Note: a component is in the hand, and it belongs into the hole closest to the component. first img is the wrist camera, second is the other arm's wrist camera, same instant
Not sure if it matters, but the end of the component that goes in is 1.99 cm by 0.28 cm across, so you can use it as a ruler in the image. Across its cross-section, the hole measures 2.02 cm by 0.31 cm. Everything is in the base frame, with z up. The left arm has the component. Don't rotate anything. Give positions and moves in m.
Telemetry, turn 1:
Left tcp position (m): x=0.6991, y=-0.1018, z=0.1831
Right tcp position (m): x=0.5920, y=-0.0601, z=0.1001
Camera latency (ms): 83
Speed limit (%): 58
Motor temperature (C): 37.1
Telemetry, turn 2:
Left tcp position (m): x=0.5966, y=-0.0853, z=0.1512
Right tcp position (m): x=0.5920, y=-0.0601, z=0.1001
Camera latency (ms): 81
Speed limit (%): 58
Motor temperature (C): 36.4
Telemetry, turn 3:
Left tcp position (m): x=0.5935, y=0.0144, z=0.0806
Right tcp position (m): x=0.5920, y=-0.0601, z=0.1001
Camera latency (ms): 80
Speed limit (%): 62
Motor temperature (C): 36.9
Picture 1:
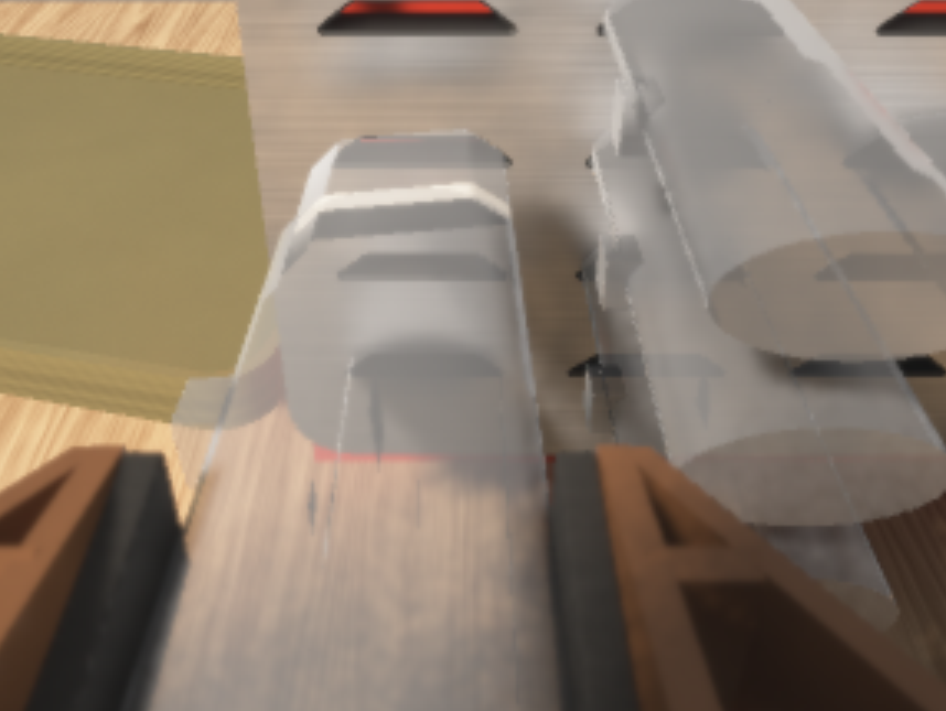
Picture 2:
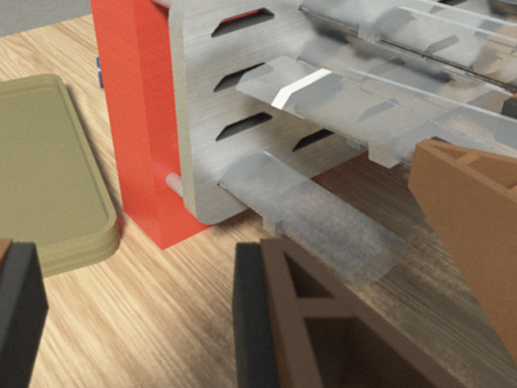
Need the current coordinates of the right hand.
x=0.5920, y=-0.0601, z=0.1001
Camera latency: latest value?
80 ms
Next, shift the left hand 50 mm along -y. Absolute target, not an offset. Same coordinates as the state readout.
x=0.5935, y=-0.0356, z=0.0806
